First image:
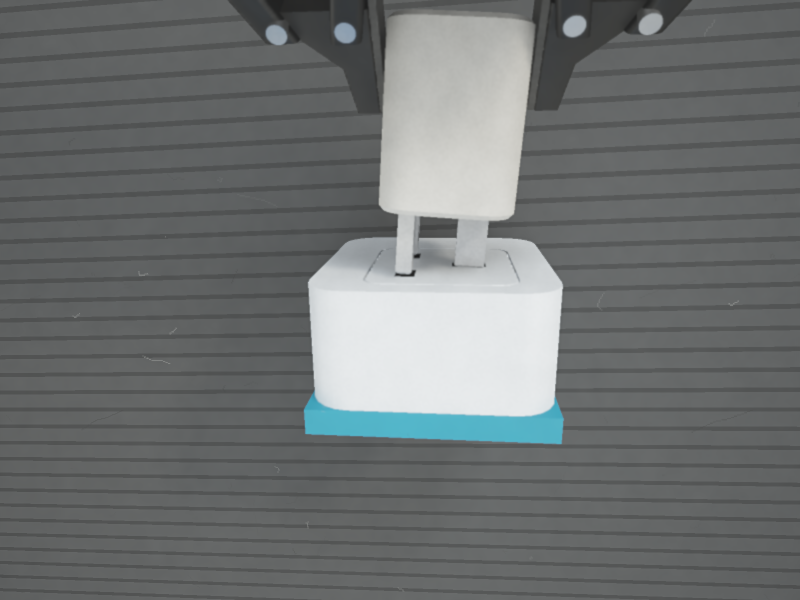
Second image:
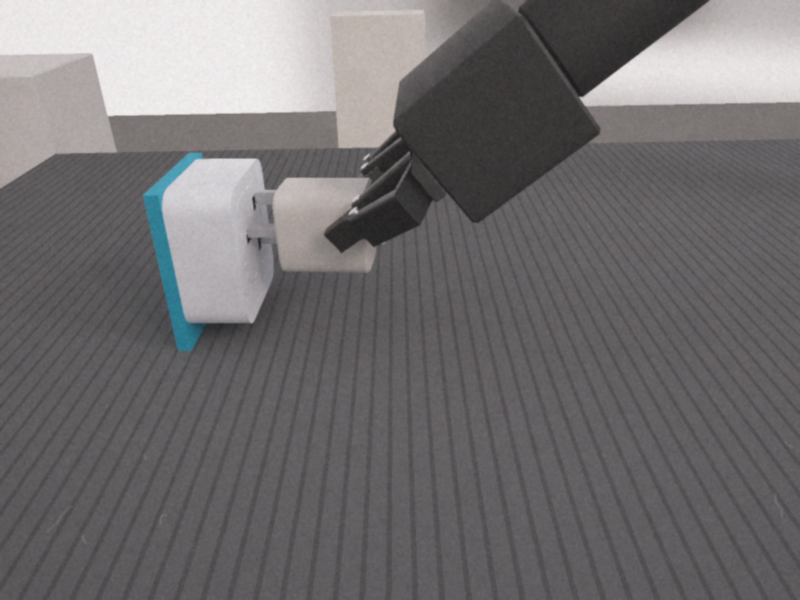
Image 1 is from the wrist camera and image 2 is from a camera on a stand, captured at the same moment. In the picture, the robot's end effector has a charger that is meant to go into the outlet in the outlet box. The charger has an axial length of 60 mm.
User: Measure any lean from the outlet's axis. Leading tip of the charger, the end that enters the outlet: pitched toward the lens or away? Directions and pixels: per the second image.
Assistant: Away

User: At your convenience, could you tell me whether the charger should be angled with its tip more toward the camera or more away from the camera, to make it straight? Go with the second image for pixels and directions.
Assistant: Toward

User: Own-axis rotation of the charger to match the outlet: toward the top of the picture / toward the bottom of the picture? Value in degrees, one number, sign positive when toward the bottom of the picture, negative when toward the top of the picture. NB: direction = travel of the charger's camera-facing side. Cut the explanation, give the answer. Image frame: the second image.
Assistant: 0

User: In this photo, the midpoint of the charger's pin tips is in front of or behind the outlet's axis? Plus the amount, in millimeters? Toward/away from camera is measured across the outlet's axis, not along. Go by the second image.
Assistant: in front, 1.2 mm

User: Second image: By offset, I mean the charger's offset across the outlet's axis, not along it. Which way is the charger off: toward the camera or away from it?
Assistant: Toward the camera, 1.2 mm.

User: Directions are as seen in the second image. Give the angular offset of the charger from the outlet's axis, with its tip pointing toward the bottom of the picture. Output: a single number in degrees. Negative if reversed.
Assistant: -1
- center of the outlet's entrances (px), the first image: (442, 264)
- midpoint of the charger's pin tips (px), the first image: (441, 263)
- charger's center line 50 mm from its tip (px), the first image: (457, 69)
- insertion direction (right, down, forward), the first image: [0.01, 0.96, 0.29]
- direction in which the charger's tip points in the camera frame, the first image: [-0.05, 0.95, 0.30]
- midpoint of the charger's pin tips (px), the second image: (253, 224)
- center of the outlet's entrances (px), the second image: (252, 230)
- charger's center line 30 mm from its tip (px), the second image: (311, 224)
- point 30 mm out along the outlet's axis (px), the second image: (311, 230)
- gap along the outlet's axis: 0.9 mm
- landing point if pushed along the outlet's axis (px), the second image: (251, 224)
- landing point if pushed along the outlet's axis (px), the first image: (441, 266)

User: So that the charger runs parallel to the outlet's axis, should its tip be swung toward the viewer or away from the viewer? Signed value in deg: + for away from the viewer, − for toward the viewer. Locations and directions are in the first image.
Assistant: -1
